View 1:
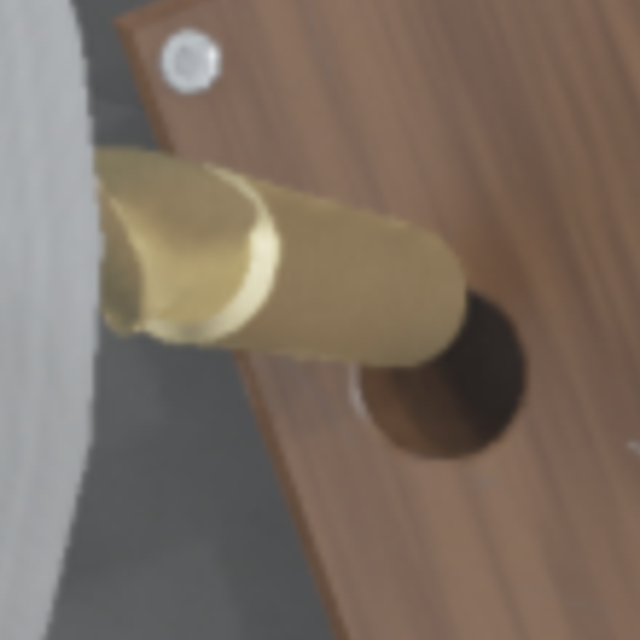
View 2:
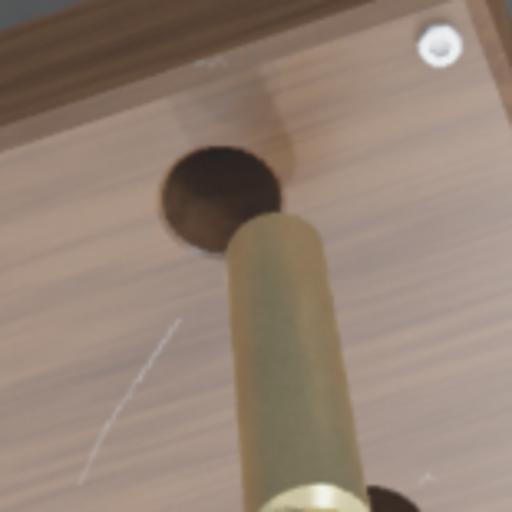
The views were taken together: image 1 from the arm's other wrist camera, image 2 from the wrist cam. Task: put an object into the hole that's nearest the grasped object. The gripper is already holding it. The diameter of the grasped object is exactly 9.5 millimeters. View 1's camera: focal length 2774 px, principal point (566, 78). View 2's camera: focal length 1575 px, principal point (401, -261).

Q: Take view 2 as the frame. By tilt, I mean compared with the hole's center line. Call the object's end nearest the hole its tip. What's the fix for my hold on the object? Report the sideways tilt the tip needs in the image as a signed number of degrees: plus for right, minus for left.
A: 7.7°
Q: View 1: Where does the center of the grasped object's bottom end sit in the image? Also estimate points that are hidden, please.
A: (401, 296)
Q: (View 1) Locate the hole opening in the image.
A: (438, 373)
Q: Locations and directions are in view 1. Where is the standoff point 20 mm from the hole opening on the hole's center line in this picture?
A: (335, 404)
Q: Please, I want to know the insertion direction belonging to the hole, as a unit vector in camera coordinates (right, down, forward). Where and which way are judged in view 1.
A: [0.27, 0.00, 0.96]
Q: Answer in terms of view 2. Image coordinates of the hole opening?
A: (221, 202)
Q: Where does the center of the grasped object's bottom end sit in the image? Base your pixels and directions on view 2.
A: (274, 250)
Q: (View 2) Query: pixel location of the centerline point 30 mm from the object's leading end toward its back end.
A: (302, 475)
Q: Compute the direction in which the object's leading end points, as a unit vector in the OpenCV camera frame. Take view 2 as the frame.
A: [-0.15, -0.28, 0.95]
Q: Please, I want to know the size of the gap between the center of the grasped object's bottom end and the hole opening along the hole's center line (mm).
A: 8.1 mm
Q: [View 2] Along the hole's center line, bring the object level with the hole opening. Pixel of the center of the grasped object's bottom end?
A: (279, 205)
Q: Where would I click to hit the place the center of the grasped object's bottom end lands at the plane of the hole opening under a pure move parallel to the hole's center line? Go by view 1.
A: (440, 287)
